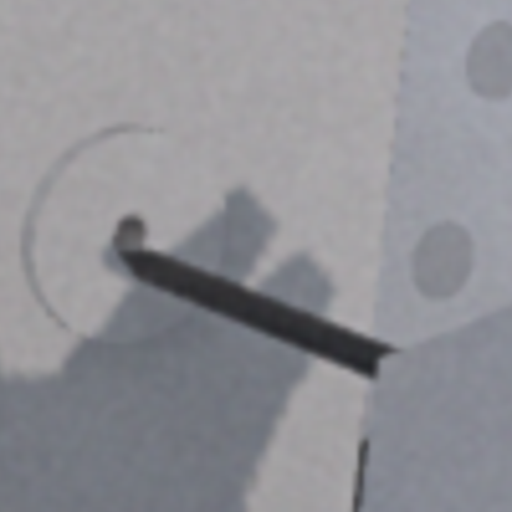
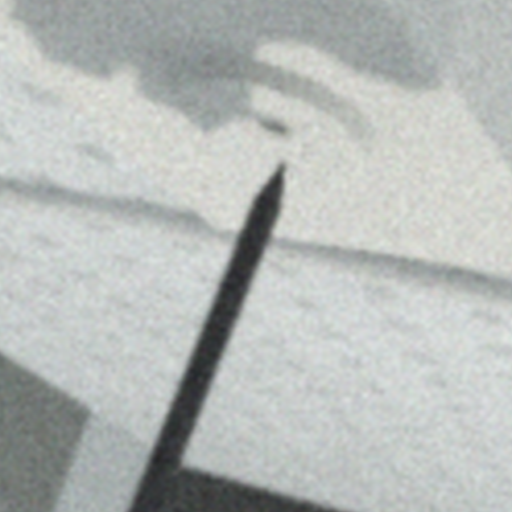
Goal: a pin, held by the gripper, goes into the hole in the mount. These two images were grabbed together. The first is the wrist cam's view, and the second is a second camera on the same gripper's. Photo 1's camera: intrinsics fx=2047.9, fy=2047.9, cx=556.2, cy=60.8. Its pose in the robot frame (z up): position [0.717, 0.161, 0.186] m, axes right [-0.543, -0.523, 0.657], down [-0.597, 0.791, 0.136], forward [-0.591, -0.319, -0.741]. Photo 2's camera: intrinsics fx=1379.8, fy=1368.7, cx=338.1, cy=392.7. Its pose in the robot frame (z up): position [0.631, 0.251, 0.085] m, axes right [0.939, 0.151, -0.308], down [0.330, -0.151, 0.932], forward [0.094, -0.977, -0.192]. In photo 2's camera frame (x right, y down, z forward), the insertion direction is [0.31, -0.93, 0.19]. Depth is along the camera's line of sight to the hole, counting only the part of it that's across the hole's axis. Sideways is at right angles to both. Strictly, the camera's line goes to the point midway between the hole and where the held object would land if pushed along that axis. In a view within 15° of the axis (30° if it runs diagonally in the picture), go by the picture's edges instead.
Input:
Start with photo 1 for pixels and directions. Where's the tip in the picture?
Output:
(119, 253)
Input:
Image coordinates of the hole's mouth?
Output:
(133, 237)
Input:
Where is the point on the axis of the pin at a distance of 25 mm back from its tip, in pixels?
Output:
(309, 332)
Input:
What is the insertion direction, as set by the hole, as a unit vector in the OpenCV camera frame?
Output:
[-0.66, -0.14, 0.74]
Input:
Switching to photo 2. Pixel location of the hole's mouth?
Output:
(271, 130)
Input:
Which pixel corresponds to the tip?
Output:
(284, 161)
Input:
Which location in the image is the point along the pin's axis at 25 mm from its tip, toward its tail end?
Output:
(174, 435)
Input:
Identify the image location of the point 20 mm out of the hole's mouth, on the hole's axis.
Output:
(194, 345)
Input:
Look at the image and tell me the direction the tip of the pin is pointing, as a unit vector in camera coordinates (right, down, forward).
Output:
[0.35, -0.92, 0.19]
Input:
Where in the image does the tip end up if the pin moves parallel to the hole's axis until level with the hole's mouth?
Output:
(295, 129)
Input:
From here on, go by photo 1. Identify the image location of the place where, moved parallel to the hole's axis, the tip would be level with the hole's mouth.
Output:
(101, 246)
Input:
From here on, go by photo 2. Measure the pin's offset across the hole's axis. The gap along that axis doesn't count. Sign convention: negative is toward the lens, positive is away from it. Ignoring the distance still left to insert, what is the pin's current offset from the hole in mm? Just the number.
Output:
-2.2
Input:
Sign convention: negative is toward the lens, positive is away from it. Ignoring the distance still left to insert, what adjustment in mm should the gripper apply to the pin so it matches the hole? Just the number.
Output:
2.2
